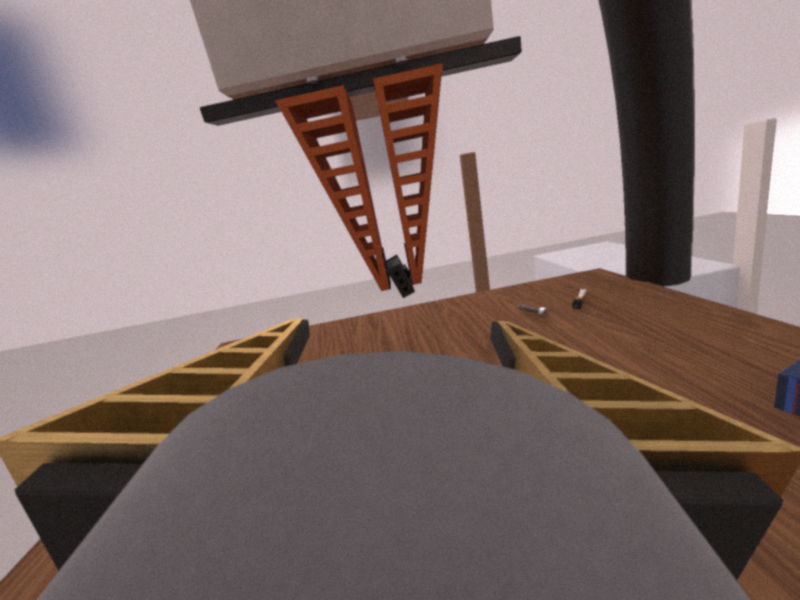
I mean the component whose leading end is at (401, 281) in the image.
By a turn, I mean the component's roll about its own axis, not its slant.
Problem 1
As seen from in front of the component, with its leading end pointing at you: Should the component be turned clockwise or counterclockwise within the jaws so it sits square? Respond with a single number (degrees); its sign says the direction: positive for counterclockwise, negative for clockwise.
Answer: -18
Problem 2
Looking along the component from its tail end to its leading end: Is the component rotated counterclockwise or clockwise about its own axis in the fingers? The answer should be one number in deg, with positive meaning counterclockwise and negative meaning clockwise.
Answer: -18
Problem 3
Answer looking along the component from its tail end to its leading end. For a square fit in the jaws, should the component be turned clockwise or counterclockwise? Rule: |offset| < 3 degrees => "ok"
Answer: Counterclockwise
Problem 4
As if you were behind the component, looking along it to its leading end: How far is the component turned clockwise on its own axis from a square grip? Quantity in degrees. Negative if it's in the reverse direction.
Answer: 18
